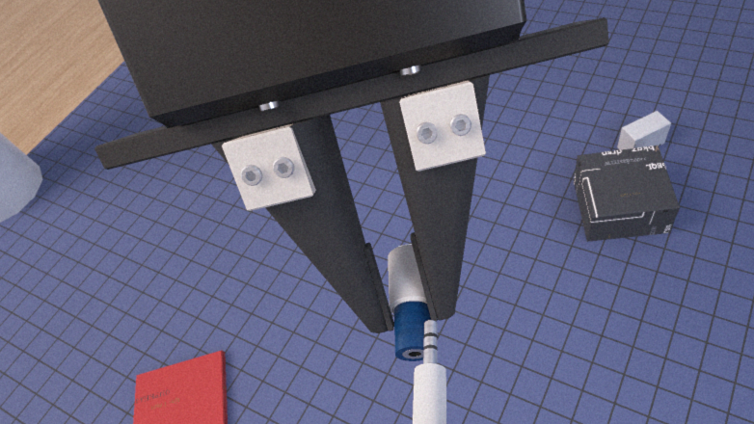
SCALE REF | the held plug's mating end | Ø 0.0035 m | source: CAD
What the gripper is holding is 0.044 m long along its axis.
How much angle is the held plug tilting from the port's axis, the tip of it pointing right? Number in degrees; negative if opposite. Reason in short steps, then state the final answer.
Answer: Tip at [430, 322]
20 mm back along its center line: [429, 393]
If it were straight, that would be at [435, 395]
The difference has a component of 5.9 px left
At about 4.1 px/mm, that's 5.9 / 4.1 = 1.4 mm
Its rear end leans asin(1.4 / 20) = 4° that way, so its tip points right
So: +4

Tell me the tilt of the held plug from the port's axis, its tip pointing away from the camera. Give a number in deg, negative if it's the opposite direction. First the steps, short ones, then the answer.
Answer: If it were straight, the held plug would be seen about 65° from end-on
It's seen about 59° from end-on
Its rear end leans 65 - 59 = 6° towards the camera, so its tip points away from the camera
So: +6

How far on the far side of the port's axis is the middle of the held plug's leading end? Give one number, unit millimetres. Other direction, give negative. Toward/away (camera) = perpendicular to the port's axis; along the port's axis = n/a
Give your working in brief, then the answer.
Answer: Tip at [430, 322], port at [414, 353]
Gap along the axis ≈ 0.3 mm
Pushed straight in, it lands at [430, 321]
Its miss has a component of 31.7 px towards the camera
Scale that way ≈ 1.42 px/mm
Offset = 31.7 / 1.42 = 22.3 mm
So: -22.3
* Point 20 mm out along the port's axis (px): [417, 420]
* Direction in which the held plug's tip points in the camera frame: [0.02, -0.81, 0.59]
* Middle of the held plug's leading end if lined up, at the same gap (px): [414, 354]
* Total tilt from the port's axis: 7 deg
